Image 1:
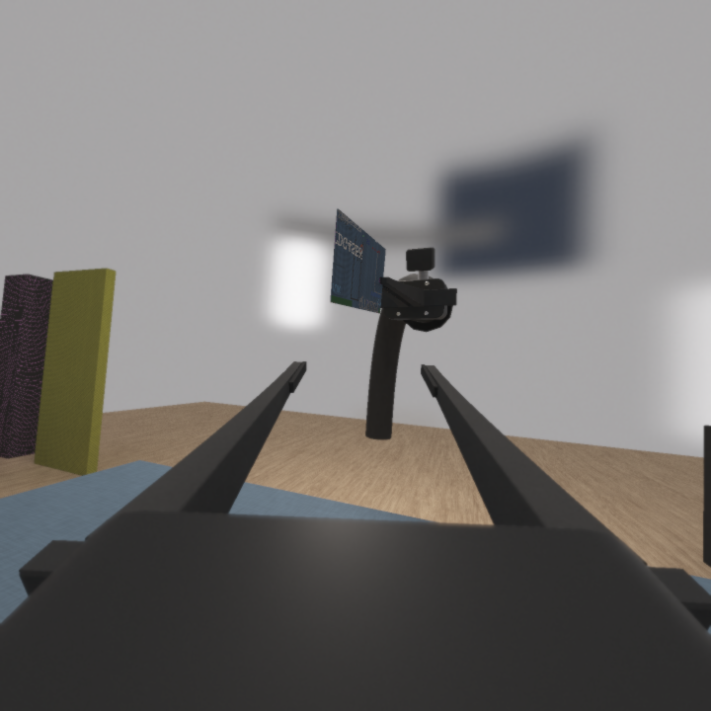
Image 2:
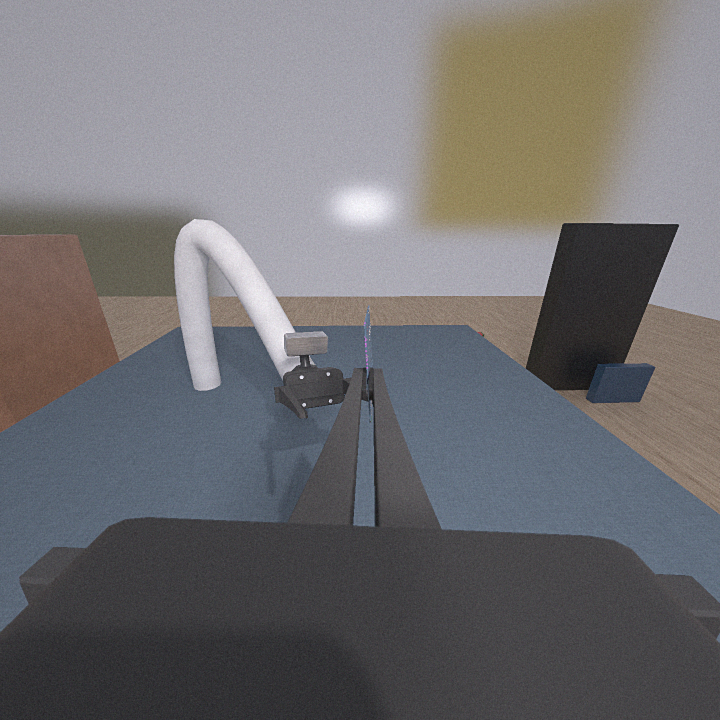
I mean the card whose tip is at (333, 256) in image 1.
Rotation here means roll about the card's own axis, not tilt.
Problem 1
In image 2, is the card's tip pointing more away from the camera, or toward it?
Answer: Away
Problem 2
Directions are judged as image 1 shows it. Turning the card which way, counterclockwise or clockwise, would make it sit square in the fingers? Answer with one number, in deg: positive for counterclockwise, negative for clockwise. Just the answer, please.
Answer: 5
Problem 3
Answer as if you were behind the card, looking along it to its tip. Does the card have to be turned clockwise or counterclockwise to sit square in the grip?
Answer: Clockwise
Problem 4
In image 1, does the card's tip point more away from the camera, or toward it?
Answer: Toward
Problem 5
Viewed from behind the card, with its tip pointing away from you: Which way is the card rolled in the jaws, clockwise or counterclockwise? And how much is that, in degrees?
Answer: 5° counterclockwise
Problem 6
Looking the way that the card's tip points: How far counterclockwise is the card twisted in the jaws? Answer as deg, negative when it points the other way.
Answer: 5
